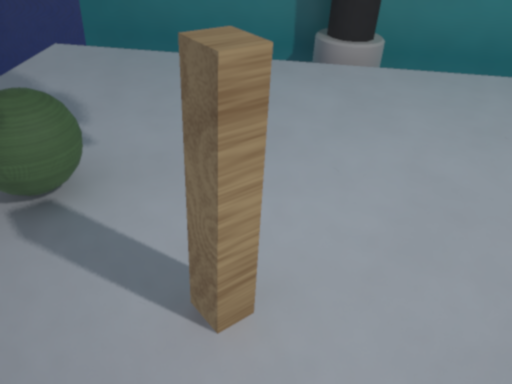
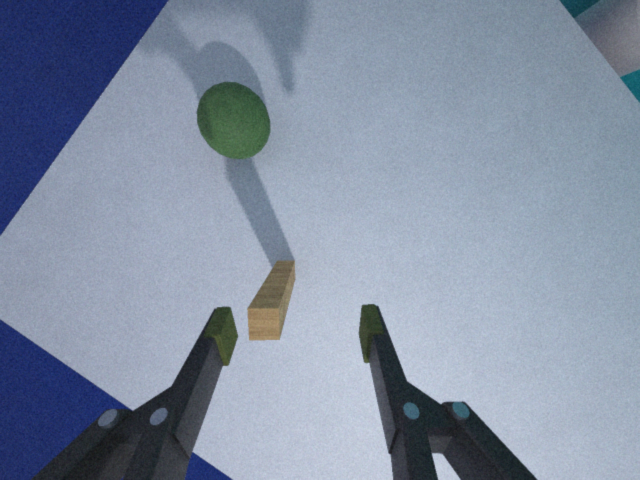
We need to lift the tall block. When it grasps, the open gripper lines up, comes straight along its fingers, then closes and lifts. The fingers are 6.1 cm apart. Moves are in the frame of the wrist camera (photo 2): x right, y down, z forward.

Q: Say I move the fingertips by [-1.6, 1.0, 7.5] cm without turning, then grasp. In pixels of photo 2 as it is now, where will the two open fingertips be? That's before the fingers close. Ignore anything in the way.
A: [248, 302] and [324, 301]

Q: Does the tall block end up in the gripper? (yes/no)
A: yes
